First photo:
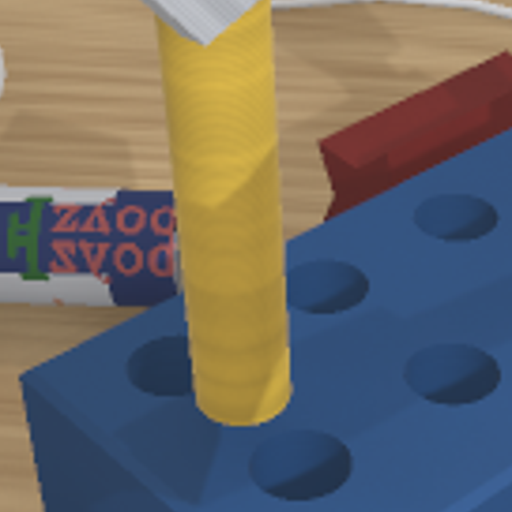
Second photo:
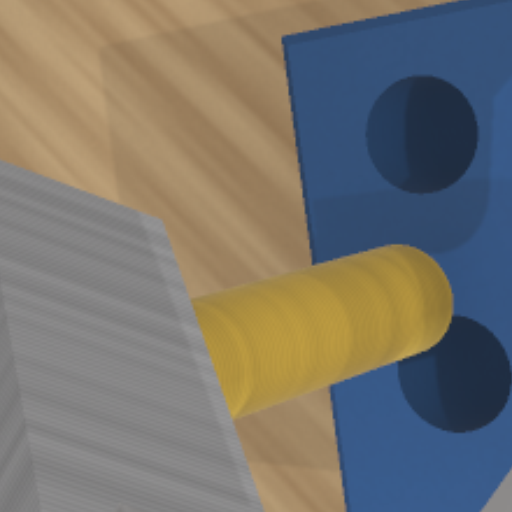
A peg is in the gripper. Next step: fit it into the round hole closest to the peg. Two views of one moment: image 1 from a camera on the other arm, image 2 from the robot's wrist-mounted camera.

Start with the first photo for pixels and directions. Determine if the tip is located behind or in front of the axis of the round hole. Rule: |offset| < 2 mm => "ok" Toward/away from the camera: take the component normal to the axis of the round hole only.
Behind
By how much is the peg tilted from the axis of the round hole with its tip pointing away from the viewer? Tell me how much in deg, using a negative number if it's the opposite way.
3
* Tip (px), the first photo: (243, 392)
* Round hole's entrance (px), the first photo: (300, 464)
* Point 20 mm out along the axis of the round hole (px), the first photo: (294, 321)
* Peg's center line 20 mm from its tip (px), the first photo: (232, 250)
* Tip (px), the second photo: (400, 299)
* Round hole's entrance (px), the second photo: (453, 373)
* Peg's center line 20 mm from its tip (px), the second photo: (287, 335)
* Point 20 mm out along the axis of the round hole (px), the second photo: (354, 404)
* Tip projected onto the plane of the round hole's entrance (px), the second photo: (429, 292)
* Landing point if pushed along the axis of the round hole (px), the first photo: (246, 433)
